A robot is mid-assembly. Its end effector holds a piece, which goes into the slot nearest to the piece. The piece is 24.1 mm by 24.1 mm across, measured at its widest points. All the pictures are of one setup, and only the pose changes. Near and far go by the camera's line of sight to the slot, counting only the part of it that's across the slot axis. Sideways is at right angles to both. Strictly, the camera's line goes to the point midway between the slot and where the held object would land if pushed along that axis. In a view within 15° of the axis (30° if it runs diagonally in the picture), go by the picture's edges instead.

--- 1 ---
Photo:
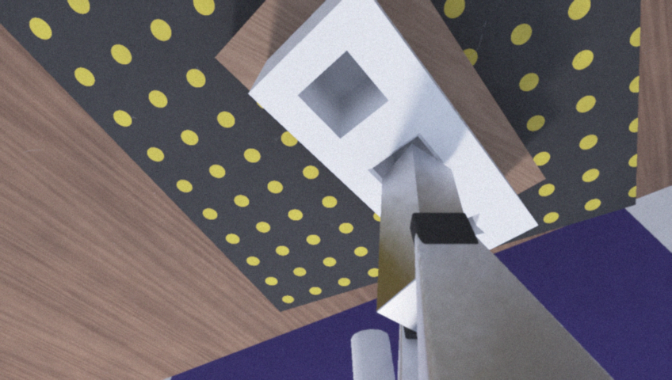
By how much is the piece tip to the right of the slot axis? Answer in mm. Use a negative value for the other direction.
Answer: 2.2
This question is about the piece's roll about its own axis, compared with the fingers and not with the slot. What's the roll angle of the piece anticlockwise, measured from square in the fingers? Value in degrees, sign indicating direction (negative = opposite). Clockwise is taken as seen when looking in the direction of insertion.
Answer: -31
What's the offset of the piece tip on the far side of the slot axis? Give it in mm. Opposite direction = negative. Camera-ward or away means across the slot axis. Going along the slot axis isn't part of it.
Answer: -1.0
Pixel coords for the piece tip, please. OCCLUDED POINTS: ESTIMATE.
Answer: (415, 173)
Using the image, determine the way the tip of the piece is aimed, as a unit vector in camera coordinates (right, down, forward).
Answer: [0.13, -0.55, 0.82]

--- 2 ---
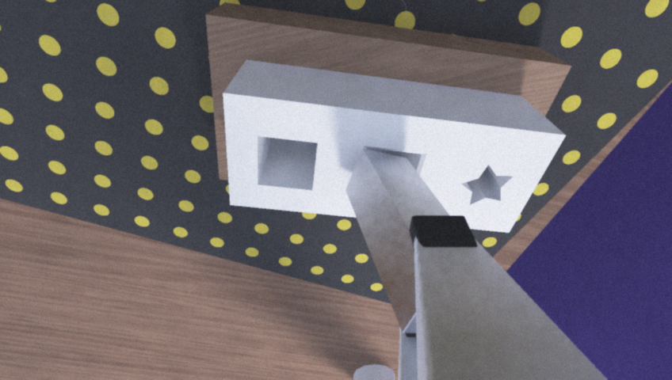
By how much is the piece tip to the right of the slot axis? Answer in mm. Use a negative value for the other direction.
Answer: -6.4
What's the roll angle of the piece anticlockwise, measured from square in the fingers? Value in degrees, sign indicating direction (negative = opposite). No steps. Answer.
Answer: -20
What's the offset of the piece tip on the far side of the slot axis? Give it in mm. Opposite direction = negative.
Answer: -6.2
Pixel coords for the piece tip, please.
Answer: (375, 174)
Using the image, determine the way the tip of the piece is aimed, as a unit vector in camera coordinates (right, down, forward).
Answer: [-0.20, -0.55, 0.81]

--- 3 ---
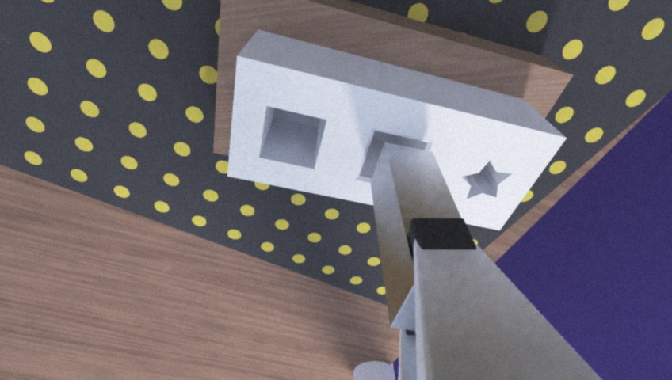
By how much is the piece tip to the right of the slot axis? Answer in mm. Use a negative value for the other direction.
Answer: 3.0
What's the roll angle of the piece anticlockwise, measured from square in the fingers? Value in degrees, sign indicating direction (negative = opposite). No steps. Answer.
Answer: -13
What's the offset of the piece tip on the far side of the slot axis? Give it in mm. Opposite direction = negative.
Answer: -0.7
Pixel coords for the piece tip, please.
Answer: (400, 167)
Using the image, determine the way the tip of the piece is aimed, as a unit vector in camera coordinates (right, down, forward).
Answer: [0.00, -0.60, 0.80]

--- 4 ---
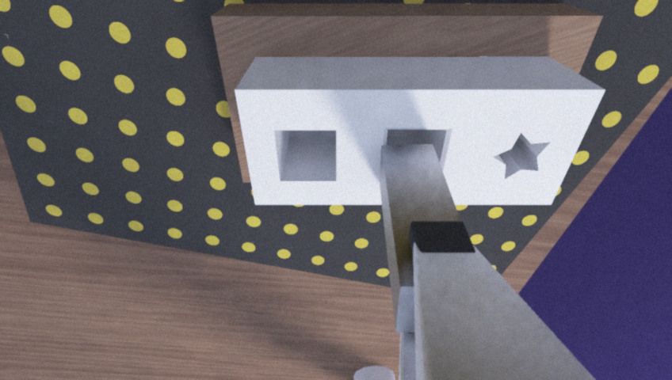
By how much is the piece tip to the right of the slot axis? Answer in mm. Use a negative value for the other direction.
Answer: -5.4
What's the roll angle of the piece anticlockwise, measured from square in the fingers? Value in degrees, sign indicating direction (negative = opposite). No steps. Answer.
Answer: 3
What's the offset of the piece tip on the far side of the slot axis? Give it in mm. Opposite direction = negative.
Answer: 1.9
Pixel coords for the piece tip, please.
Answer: (404, 165)
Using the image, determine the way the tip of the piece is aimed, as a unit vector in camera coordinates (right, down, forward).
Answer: [0.03, -0.61, 0.79]

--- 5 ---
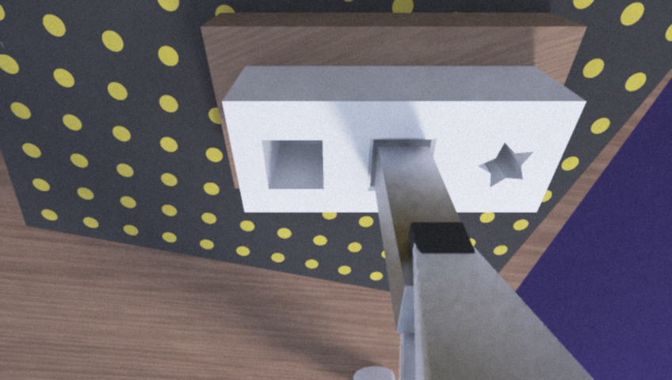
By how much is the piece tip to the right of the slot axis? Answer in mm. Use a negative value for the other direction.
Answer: 0.0
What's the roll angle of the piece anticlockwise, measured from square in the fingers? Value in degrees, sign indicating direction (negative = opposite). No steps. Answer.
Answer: 0
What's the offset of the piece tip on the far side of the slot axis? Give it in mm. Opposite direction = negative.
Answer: 0.0
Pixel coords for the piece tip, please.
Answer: (400, 167)
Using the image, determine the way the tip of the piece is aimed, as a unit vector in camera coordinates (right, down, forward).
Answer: [0.00, -0.60, 0.80]

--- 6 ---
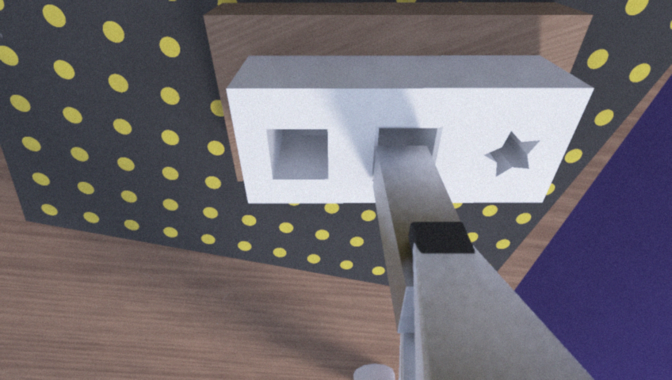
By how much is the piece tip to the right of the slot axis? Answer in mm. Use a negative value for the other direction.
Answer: -4.8
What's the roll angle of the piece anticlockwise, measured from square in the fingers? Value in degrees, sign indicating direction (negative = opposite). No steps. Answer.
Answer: 0
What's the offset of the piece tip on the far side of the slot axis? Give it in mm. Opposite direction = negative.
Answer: 3.1
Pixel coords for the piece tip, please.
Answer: (398, 166)
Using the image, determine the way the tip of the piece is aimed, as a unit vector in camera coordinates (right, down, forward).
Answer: [-0.02, -0.60, 0.80]

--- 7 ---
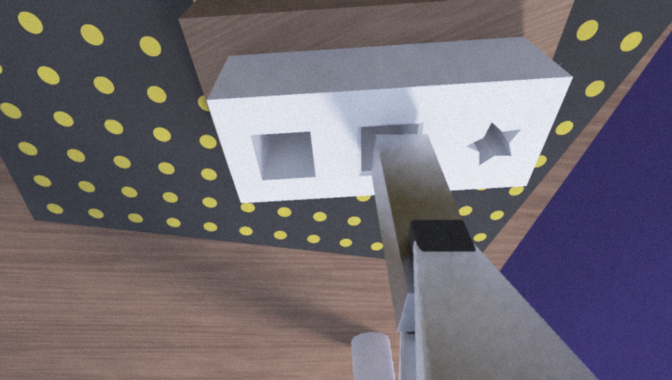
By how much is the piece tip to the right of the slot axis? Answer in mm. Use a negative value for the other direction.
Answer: 3.8
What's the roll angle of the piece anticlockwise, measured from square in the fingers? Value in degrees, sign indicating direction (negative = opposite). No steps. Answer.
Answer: 0
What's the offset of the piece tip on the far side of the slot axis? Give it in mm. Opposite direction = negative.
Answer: -2.1
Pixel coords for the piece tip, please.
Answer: (398, 155)
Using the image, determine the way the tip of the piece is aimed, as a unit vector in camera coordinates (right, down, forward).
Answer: [-0.03, -0.68, 0.74]
